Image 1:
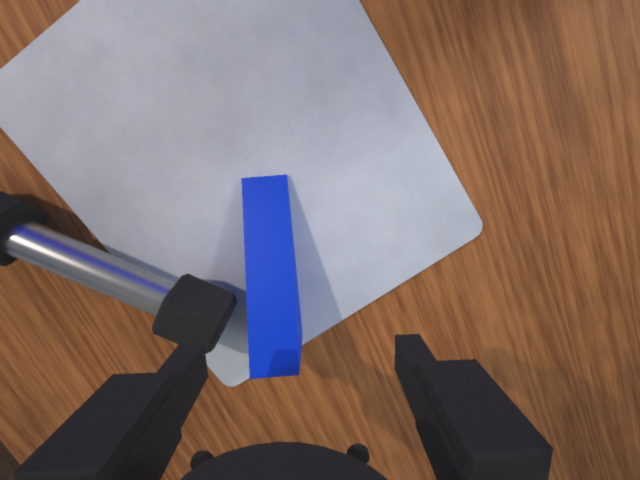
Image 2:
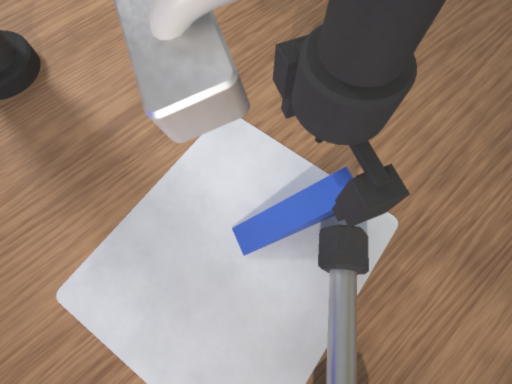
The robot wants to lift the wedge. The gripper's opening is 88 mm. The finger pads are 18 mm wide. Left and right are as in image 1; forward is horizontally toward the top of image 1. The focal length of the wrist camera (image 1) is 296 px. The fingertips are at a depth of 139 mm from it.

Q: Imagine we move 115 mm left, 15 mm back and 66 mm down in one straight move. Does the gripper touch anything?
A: Yes
